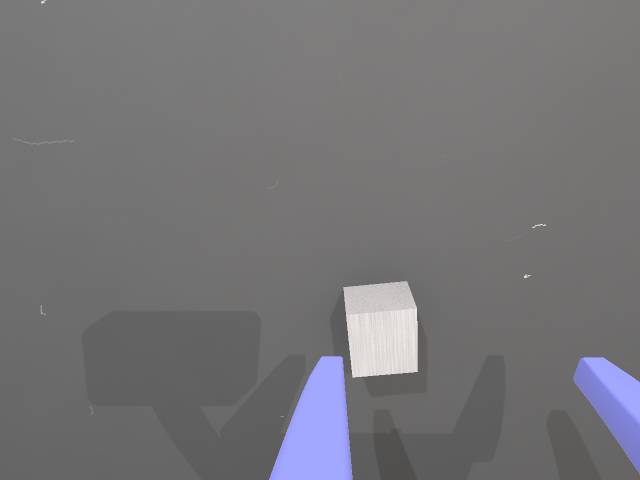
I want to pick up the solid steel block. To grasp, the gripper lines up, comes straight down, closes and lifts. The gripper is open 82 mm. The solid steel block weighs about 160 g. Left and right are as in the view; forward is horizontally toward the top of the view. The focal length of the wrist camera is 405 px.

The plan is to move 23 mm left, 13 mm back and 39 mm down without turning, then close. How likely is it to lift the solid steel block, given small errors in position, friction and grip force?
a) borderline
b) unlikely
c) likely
c
